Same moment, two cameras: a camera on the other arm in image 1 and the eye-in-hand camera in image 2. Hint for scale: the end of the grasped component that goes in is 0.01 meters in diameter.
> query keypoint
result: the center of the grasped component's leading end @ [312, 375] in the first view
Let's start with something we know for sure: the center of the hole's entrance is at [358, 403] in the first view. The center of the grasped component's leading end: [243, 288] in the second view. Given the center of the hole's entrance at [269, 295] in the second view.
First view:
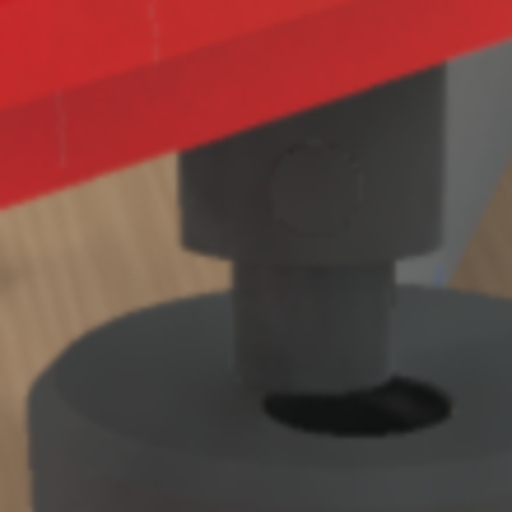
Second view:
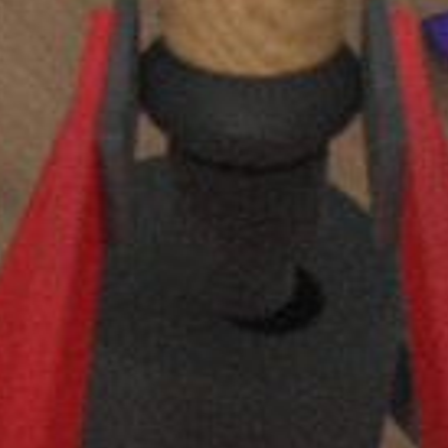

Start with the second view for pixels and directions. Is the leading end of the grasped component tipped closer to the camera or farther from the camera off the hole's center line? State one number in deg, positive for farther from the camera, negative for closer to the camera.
-4.5

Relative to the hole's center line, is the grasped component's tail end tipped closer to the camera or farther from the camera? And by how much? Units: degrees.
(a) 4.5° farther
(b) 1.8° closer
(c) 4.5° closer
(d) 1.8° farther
a

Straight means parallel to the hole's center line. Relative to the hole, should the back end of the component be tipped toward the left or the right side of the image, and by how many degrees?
Toward the right side, 3.7 degrees

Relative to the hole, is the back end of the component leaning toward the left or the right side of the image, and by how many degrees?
Toward the left side, 3.7 degrees

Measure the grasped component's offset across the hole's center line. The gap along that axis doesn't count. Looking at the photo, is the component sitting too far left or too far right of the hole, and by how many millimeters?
Too far left, 3 mm

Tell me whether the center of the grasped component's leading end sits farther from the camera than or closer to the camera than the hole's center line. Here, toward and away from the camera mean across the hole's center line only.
closer

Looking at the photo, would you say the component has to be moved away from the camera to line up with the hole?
Yes
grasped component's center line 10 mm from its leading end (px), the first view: [312, 213]
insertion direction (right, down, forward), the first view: [0.00, 0.91, 0.41]
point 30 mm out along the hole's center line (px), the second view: [298, 59]
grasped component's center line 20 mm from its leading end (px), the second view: [248, 124]
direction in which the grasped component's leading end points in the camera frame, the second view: [-0.03, 0.89, 0.46]
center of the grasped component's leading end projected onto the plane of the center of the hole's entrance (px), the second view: [242, 299]
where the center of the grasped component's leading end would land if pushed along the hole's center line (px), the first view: [312, 399]

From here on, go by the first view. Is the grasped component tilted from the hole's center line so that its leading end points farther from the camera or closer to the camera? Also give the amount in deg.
5.8° closer

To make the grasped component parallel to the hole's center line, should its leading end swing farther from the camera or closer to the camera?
farther

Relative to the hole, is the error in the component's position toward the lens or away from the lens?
Away from the lens

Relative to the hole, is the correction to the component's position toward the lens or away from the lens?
Toward the lens
